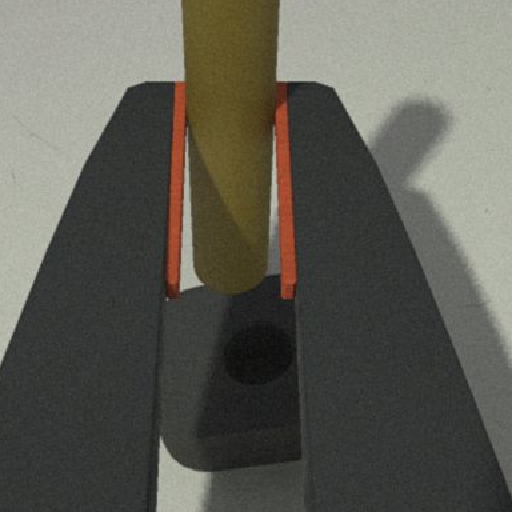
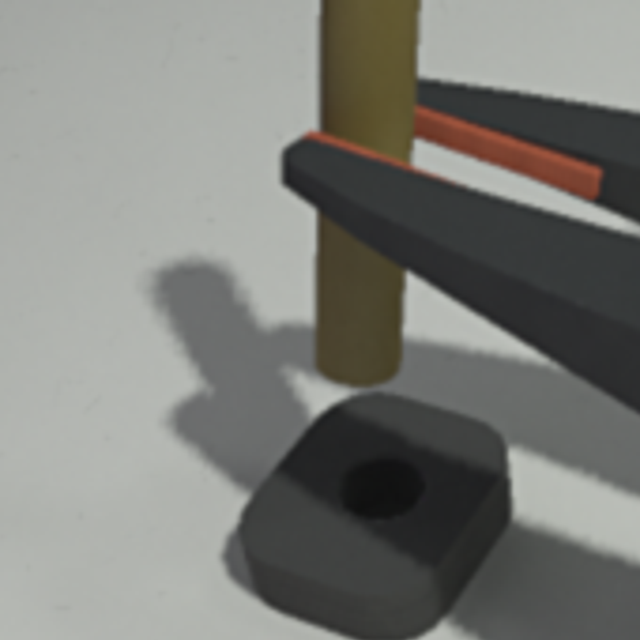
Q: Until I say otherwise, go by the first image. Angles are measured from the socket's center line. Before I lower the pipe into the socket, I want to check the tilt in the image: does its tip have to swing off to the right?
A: Yes
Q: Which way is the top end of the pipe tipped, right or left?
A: It's tipped right.
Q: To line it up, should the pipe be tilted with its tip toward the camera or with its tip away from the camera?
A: Tilt it 7° with its tip toward the camera.
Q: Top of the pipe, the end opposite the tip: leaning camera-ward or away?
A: Camera-ward
